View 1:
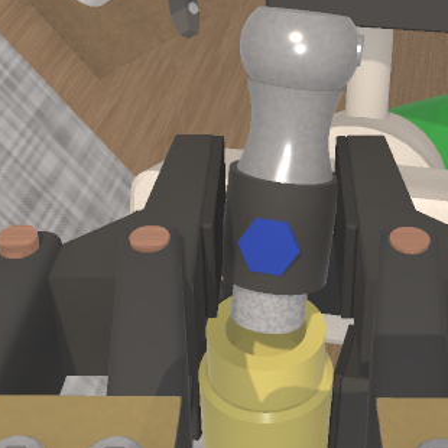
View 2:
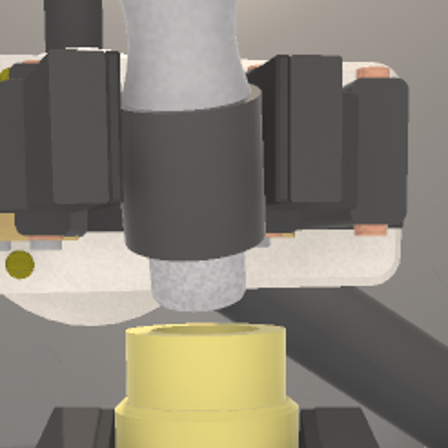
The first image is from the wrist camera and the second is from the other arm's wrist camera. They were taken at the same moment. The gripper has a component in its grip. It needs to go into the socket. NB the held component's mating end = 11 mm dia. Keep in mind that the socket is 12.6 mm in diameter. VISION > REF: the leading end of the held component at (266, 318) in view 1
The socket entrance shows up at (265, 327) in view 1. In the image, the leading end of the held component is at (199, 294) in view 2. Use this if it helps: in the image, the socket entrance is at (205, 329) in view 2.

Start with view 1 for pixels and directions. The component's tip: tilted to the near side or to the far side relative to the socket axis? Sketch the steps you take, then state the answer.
If it were straight, the component would be seen about 48° from end-on
It's seen about 67° from end-on
Its rear end leans 67 - 48 = 19° to the far side, so its tip points to the near side
=> Near side
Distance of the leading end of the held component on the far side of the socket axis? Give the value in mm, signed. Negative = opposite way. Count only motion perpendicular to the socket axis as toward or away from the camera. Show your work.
View 1: tip at (266, 318), socket at (265, 327)
View 2: tip at (199, 294), socket at (205, 329)
Let g be the gap along the axis, d the offset away from view 1's camera, and s the offset to the right in view 1
s ≈ 0.2 mm
In view 1 it looks 1.2 mm out along the axis: 0.74 g + 0.67 d = 1.2
In view 2 it looks 4.1 mm out along the axis: 1.0 g - 0.08 d - 0.02 s = 4.1
Solving: g = 3.9 mm, d = -2.5 mm
=> -2.5
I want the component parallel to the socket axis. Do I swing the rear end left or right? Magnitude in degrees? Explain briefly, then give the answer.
Tip at (266, 318)
30 mm back along its center line: (291, 121)
If it were straight, that would be at (266, 144)
The difference has a component of 26.0 px right
At about 7.31 px/mm, that's 26.0 / 7.31 = 3.6 mm
Its rear end leans asin(3.6 / 30) = 7° that way, so its tip points left
=> Left, 7°
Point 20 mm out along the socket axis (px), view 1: (265, 220)
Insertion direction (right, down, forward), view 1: [0.00, 0.87, 0.50]
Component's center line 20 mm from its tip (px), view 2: (187, 121)
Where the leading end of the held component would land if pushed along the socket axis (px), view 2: (199, 327)
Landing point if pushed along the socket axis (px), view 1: (266, 338)
